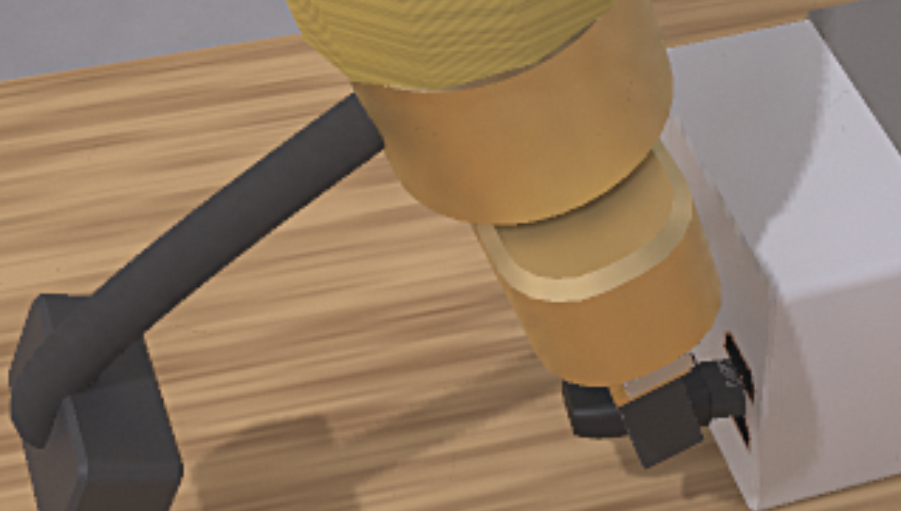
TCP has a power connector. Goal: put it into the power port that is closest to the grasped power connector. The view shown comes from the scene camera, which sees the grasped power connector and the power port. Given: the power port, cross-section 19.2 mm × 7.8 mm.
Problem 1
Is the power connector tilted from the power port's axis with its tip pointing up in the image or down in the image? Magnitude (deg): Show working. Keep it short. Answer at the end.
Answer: Tip at (737, 383)
30 mm back along its center line: (624, 397)
If it were straight, that would be at (628, 410)
The difference has a component of 13.7 px up in the image
At about 3.94 px/mm, that's 13.7 / 3.94 = 3.5 mm
Its back end leans asin(3.5 / 30) = 7° that way, so its tip points down in the image
Final answer: down, 7°
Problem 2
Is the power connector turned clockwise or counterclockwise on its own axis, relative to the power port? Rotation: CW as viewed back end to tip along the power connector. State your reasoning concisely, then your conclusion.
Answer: Across its tip, its midline runs from (737, 371) to (737, 395)
Matched to the power port, that would run from (738, 374) to (736, 392)
So it's rolled about 16° counterclockwise
Final answer: counterclockwise
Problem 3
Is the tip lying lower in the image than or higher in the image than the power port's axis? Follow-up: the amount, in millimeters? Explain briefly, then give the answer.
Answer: Tip at (737, 383), power port at (739, 363)
Gap along the axis ≈ 1.4 mm
Pushed straight in, it lands at (742, 382)
Its miss has a component of 18.8 px down in the image
Scale that way ≈ 3.9 px/mm
Offset = 18.8 / 3.9 = 4.8 mm
Final answer: lower, 4.8 mm
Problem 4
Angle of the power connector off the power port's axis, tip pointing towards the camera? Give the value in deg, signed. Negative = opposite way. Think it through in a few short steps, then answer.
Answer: If it were straight, the power connector would be seen about 74° from end-on
It's seen about 78° from end-on
Its back end leans 78 - 74 = 4° farther from the camera, so its tip points closer to the camera
Final answer: 4
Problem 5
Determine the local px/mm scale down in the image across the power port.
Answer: 3.9
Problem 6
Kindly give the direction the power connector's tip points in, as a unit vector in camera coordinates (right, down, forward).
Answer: [0.99, -0.10, 0.12]
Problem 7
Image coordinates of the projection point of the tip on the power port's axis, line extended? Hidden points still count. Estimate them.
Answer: (734, 364)
